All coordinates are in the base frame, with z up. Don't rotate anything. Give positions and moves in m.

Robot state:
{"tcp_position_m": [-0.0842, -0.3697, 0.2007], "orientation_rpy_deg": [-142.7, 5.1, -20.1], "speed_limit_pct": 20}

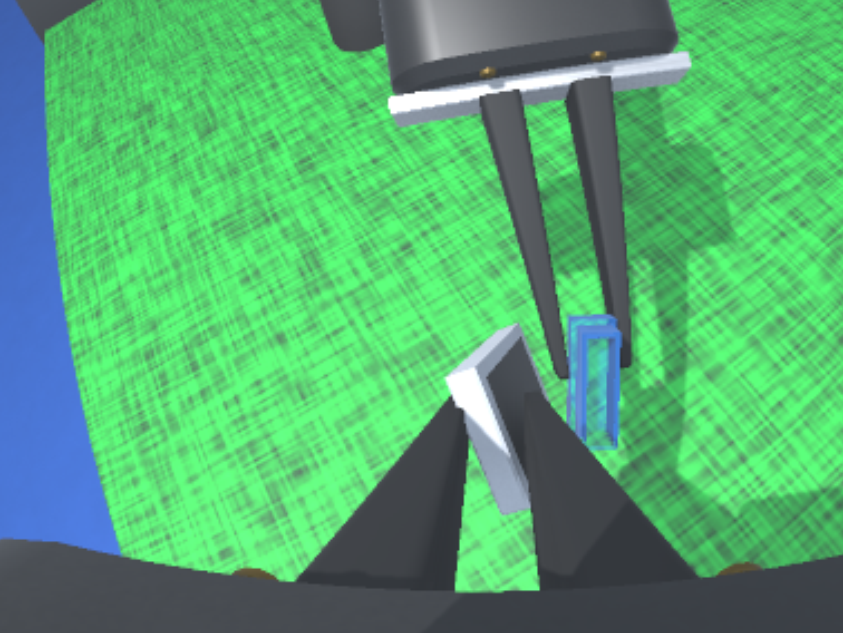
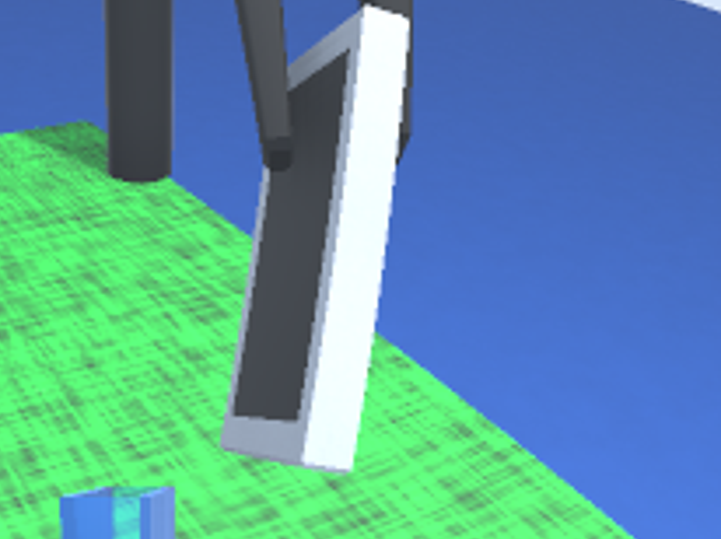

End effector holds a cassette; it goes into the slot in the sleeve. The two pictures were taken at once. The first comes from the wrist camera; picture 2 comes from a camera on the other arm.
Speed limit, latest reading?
20%
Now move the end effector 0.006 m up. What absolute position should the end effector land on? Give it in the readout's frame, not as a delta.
[-0.0842, -0.3697, 0.2067]
